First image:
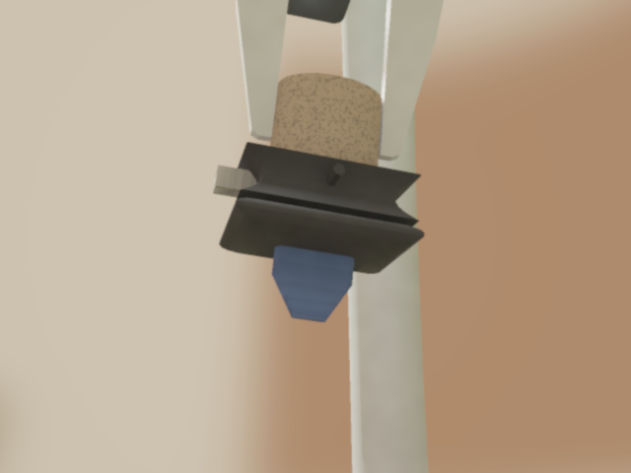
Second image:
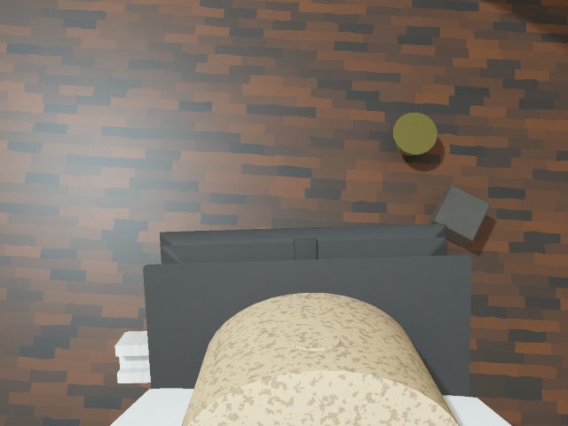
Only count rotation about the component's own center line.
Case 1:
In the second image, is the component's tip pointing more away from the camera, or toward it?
away

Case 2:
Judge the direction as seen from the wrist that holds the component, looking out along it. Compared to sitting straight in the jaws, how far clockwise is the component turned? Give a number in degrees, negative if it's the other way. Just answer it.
-3

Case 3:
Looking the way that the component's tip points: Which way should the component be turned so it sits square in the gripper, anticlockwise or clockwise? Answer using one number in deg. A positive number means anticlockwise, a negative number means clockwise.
-3

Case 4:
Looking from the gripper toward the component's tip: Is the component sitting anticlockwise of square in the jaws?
yes
